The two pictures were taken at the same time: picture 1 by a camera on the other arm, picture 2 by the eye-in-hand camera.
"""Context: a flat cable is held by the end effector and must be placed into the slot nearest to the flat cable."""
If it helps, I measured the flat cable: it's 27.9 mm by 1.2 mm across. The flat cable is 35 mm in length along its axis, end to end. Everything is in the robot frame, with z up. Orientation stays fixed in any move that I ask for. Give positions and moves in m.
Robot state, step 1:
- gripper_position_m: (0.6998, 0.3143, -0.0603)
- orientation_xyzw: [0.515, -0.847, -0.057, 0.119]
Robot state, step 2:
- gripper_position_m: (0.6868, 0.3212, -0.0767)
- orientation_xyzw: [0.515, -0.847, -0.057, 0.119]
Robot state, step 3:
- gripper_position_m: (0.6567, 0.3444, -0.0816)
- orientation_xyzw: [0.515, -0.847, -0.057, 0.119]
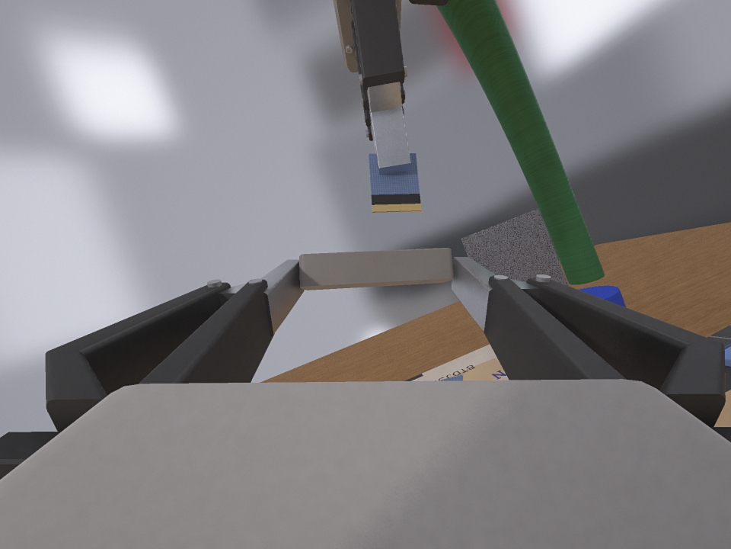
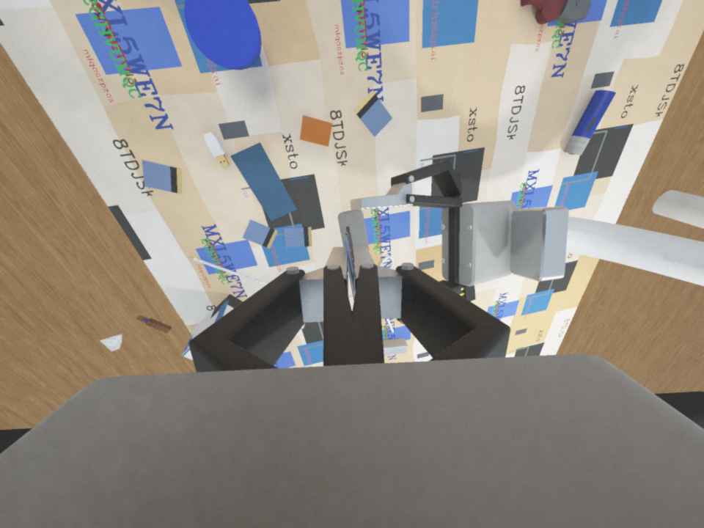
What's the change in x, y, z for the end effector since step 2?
(-0.0301, 0.0232, -0.0049)

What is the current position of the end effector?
(0.6567, 0.3444, -0.0816)

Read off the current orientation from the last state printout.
[0.515, -0.847, -0.057, 0.119]
